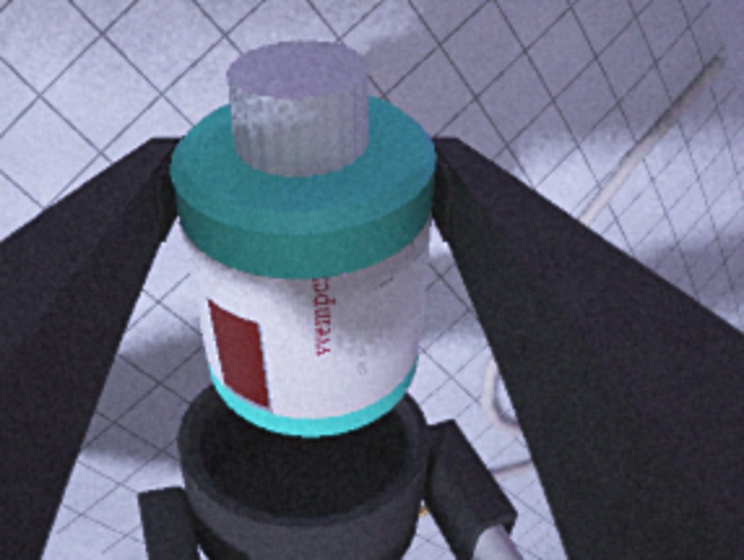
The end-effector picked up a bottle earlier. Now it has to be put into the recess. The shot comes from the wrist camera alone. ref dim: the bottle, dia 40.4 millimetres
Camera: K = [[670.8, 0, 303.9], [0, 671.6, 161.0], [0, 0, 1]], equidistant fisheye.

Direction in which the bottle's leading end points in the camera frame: [0.05, 0.84, 0.53]
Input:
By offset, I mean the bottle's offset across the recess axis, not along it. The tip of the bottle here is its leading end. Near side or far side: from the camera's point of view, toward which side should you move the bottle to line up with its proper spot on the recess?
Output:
Near side
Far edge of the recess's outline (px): (303, 366)
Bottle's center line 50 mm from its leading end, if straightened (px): (312, 108)
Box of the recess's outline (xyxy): [198, 366, 408, 509]
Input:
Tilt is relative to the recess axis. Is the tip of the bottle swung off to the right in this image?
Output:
Yes.
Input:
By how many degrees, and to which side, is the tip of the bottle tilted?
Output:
2° to the right
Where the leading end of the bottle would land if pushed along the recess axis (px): (314, 412)
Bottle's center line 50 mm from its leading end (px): (301, 133)
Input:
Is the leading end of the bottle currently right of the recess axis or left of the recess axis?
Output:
Right
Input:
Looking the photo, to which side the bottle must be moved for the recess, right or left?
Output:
Left
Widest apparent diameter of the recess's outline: 210 px
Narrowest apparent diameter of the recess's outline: 144 px
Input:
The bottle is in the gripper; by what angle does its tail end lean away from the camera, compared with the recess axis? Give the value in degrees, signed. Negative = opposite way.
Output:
-11
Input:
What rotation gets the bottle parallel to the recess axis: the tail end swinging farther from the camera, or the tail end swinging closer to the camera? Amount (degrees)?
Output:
Farther, 11°
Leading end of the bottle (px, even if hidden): (313, 357)
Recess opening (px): (303, 430)
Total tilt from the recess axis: 11°
